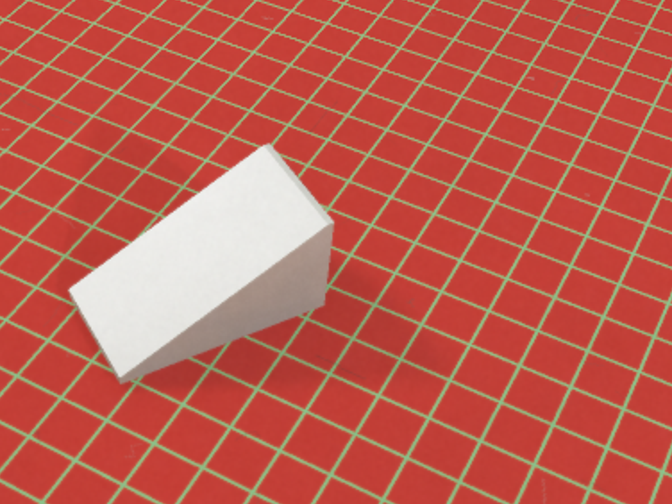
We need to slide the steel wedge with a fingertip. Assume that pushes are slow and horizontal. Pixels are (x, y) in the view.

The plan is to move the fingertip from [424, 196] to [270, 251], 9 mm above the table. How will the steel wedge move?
It slides along with almost no turn.
